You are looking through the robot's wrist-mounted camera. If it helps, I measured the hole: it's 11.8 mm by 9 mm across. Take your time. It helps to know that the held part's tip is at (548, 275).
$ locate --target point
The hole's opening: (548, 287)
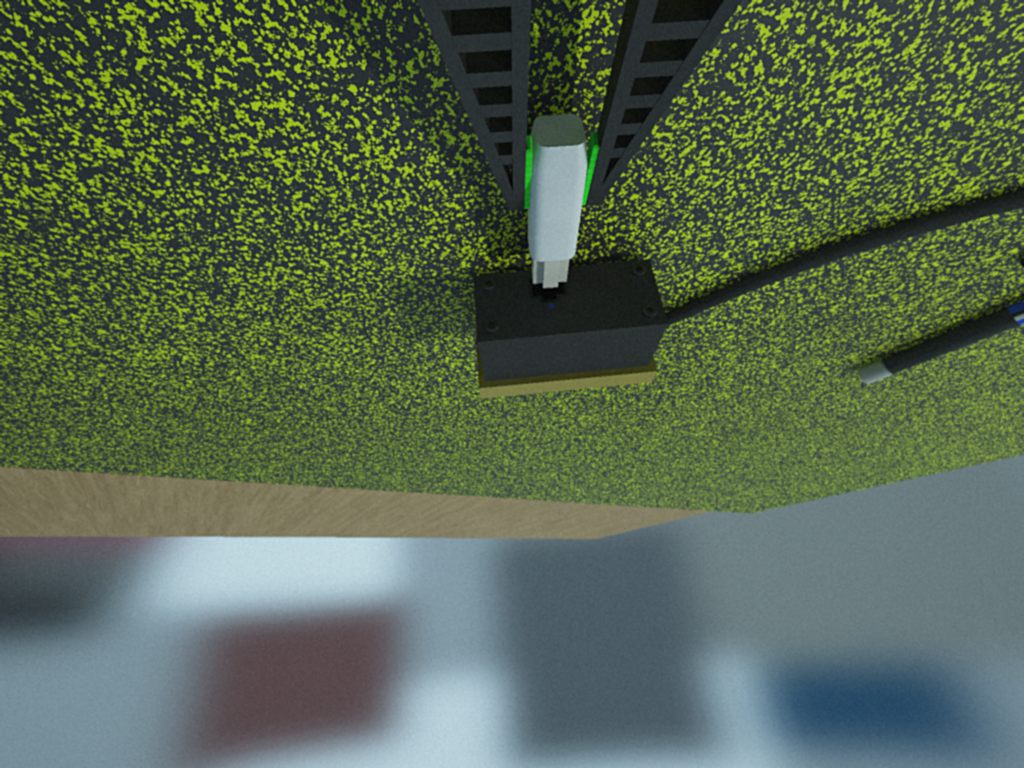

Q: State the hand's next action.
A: It's lined up and straight, so guide it straight in.
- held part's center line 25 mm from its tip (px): (552, 220)
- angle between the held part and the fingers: 14.8°
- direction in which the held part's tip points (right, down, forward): [0.02, 0.45, 0.89]
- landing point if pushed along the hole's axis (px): (548, 287)
